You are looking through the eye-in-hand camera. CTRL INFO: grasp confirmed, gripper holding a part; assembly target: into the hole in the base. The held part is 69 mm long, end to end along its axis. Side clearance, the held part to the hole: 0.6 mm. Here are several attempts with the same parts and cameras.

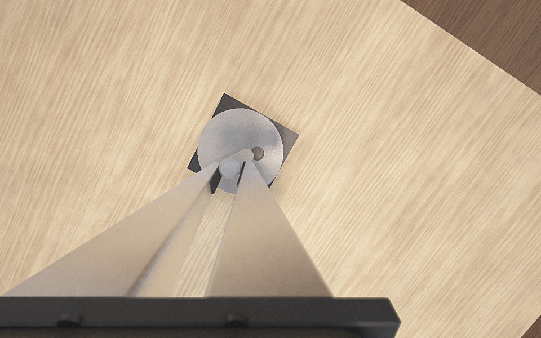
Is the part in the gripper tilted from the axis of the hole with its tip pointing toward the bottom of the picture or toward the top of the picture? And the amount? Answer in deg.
up, 2°

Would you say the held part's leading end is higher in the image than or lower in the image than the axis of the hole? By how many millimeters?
lower, 0.5 mm

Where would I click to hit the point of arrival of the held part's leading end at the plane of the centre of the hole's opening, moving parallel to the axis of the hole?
(248, 154)

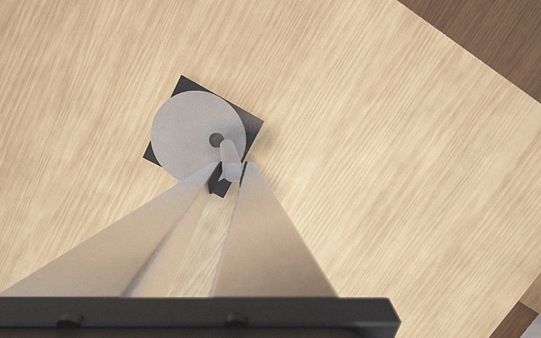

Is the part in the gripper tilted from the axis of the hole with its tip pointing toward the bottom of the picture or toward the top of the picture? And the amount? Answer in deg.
up, 12°

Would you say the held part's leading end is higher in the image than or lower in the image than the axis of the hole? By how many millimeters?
lower, 5.0 mm

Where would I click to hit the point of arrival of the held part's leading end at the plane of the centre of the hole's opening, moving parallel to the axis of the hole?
(228, 145)

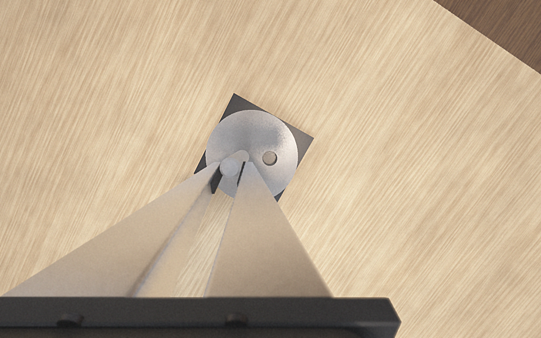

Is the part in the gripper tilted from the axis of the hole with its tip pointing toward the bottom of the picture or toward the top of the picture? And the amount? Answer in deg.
up, 1°

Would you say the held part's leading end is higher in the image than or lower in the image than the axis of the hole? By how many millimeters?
higher, 1.8 mm

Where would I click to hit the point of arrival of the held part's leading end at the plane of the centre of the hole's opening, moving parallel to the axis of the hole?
(242, 156)
